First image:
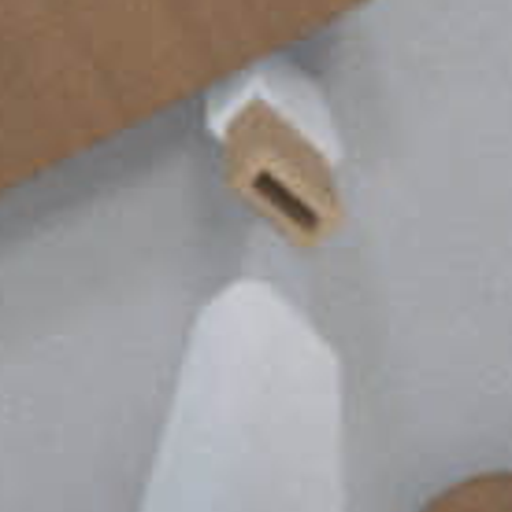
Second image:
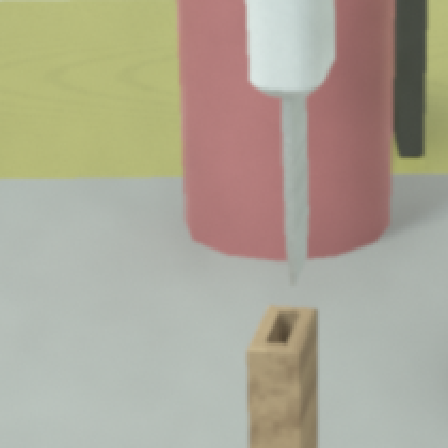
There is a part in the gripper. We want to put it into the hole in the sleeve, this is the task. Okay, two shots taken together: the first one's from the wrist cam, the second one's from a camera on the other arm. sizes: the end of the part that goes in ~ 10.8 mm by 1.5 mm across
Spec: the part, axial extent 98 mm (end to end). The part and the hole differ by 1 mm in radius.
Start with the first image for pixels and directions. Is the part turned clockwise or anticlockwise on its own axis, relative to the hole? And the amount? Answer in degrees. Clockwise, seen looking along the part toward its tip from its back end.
Clockwise, 2 degrees
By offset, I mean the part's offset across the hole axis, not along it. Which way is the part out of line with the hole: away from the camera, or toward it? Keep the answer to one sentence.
It is out of line away from the camera.
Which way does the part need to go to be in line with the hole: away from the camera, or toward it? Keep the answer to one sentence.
It needs to go toward the camera.
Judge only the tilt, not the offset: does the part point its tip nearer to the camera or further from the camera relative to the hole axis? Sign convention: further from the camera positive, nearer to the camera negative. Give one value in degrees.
6
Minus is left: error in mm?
-1.9 mm
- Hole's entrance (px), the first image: [286, 202]
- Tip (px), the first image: [280, 241]
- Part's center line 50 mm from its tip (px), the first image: [259, 415]
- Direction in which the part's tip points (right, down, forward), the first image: [0.11, -0.18, 0.98]
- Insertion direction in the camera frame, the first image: [0.00, -0.27, 0.96]
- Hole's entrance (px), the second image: [282, 327]
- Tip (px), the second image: [298, 271]
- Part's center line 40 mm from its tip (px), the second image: [292, 37]
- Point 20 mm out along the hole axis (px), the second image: [281, 212]
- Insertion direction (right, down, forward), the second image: [0.02, 0.91, 0.40]
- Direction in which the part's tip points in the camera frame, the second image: [0.04, 0.85, 0.53]
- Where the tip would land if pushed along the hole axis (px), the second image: [299, 327]
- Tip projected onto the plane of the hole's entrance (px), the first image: [276, 215]
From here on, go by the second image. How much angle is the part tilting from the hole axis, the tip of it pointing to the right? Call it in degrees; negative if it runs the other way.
1
